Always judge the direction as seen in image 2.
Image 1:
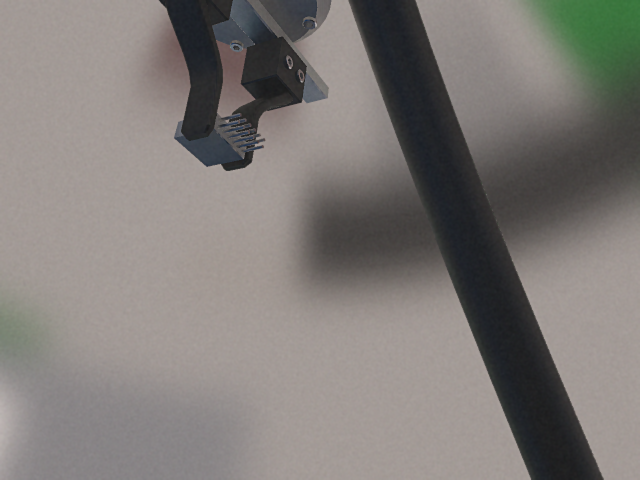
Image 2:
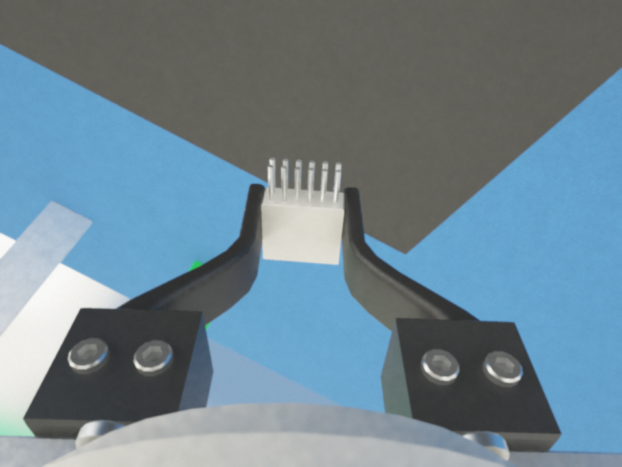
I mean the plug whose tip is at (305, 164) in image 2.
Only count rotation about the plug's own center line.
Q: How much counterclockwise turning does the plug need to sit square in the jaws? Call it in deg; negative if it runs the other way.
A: 3.4
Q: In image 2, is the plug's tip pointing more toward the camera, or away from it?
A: Toward
